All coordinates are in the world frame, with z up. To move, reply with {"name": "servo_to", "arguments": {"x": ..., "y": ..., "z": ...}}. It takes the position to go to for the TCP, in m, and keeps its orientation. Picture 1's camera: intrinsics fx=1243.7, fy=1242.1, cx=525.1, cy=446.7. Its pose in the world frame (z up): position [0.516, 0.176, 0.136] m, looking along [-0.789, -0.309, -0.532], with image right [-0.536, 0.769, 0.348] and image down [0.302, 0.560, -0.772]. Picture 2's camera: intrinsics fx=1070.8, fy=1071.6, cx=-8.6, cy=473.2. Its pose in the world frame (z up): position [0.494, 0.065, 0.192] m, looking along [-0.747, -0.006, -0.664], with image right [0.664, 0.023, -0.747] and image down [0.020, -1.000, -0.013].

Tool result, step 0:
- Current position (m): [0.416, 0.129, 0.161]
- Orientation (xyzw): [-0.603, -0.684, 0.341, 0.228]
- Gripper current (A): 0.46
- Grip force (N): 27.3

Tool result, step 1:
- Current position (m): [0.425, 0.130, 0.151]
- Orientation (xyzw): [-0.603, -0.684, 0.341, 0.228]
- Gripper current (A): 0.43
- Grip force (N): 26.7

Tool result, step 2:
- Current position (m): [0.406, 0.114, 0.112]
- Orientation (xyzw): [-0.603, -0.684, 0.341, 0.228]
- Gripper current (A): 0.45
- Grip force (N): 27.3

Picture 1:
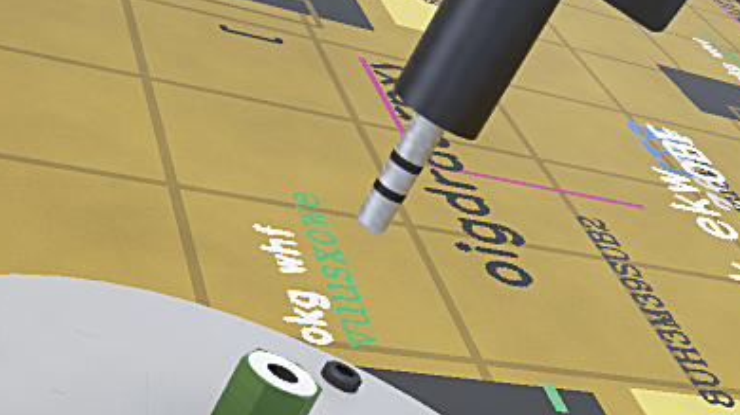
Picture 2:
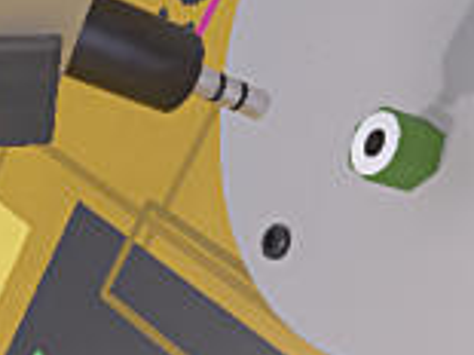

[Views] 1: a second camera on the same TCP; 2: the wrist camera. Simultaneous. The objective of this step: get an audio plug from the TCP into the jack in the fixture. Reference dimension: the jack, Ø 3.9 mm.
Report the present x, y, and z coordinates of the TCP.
[0.406, 0.114, 0.112]

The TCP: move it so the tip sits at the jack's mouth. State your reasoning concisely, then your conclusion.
Now at [0.406, 0.114, 0.112]
Move by [0.005, -0.002, -0.019]
x: 0.406 + 0.005 = 0.411
y: 0.114 - 0.002 = 0.112
z: 0.112 - 0.019 = 0.093
Answer: {"name": "servo_to", "arguments": {"x": 0.411, "y": 0.112, "z": 0.093}}
